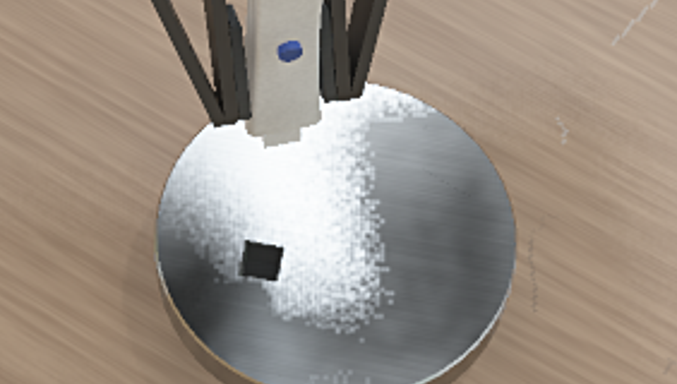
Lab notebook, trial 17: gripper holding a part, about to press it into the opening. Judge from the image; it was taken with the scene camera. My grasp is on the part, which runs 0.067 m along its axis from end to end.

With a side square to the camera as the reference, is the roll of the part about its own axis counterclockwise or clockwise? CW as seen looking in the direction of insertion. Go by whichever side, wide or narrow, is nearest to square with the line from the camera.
counterclockwise
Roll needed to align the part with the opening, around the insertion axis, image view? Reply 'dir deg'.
cw 25
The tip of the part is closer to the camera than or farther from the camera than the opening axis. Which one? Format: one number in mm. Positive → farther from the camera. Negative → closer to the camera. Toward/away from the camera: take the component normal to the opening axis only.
8.2
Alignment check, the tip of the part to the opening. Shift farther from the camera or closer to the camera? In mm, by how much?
8.2 mm closer
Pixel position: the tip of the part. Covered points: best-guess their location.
(277, 129)
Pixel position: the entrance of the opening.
(261, 261)
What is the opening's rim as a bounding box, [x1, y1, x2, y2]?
[239, 241, 283, 281]
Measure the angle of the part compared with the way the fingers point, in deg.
25
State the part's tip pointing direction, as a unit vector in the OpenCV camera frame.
[0.06, 0.45, 0.89]
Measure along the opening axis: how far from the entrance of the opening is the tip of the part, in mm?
23.3 mm
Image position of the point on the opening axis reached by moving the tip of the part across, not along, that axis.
(264, 183)
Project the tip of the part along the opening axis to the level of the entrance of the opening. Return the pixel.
(274, 210)
